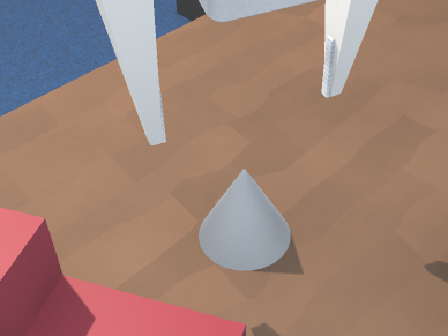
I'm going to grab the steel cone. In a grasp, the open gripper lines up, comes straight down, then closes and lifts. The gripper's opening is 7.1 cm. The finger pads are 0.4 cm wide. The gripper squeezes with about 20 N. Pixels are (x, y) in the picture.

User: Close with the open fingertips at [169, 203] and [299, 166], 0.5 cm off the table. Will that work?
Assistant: No
